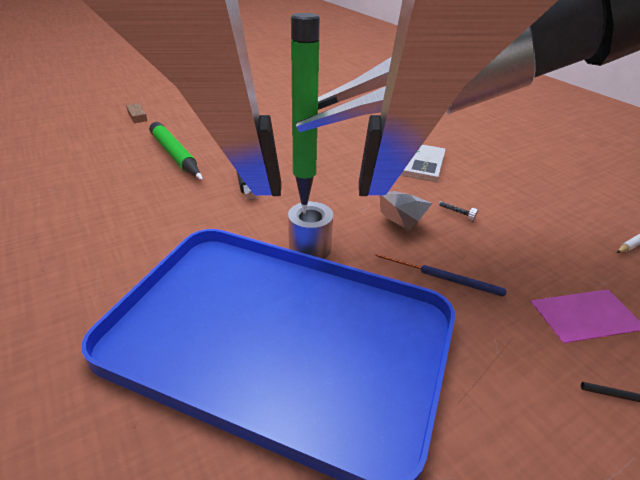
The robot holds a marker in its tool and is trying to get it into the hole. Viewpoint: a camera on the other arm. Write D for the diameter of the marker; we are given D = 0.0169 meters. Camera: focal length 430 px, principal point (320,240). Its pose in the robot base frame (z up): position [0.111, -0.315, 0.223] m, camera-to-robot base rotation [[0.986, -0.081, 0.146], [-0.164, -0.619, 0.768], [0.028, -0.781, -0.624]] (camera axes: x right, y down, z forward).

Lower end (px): (304,212)
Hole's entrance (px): (310,214)
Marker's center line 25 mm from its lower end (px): (304,183)
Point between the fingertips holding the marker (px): (297,119)
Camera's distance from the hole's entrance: 32.8 cm
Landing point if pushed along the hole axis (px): (304,214)
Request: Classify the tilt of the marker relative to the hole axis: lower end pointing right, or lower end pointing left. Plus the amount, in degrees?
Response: 0°
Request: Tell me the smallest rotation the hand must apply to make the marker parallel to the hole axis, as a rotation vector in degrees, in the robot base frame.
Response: [3, 0, 0]
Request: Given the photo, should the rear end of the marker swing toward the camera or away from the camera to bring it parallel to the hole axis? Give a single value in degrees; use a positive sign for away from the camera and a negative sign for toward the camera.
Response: -3
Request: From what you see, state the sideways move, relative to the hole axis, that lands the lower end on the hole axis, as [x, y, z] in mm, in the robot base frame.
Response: [5.0, 0.4, 0.0]
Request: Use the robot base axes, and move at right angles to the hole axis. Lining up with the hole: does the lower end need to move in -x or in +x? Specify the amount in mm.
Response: 5.0 mm +x
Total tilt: 3°
